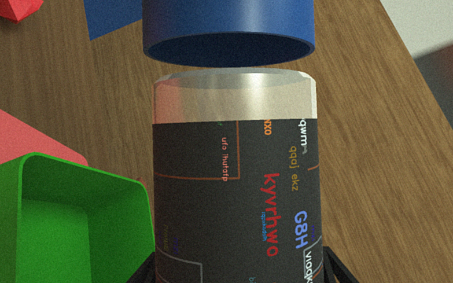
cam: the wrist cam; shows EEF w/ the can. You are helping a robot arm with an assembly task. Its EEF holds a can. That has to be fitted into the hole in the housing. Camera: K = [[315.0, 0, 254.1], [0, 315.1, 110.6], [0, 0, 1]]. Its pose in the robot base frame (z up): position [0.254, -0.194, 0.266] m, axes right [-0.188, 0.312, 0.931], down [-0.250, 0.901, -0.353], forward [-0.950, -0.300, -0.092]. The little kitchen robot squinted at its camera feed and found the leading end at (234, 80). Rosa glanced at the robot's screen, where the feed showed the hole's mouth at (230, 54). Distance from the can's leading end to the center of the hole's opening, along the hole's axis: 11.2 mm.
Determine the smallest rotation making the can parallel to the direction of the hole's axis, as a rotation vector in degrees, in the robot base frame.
[0, 0, 1]
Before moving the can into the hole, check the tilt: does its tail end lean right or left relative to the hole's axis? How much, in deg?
0°
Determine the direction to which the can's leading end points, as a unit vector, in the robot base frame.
[0.22, -0.92, 0.32]
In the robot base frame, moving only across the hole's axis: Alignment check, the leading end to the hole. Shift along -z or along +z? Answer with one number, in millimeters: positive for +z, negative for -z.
-2
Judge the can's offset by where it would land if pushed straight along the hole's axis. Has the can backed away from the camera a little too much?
No
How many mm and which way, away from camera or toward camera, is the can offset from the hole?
7 mm toward the camera.
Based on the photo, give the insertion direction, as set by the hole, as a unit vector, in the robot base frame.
[0.23, -0.92, 0.32]
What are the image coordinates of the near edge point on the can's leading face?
(234, 67)
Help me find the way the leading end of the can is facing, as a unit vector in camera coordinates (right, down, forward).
[-0.03, -1.00, 0.04]
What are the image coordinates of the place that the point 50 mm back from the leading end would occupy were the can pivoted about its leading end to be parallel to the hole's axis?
(238, 219)
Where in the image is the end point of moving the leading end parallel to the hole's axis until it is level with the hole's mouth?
(233, 50)
